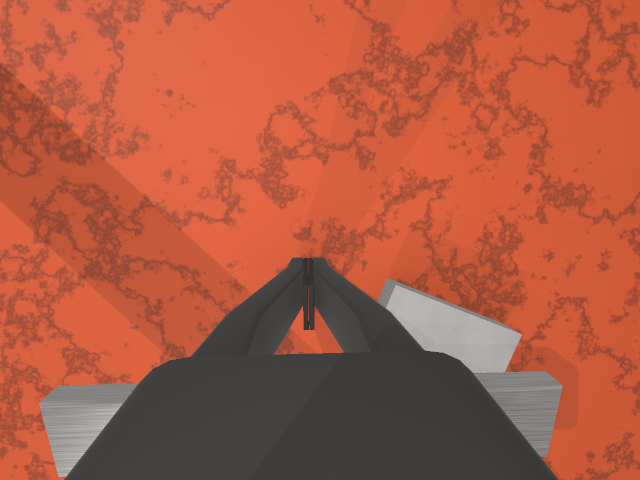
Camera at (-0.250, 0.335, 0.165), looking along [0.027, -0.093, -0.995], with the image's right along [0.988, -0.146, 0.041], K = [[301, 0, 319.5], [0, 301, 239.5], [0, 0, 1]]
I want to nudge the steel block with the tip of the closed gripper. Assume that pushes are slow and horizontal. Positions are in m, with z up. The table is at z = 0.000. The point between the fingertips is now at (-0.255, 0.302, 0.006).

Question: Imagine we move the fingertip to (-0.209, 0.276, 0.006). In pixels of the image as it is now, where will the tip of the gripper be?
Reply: (397, 307)

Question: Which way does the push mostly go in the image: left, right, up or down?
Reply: right

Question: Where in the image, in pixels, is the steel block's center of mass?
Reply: (441, 328)

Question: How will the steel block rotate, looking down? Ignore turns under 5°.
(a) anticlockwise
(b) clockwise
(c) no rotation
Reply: c
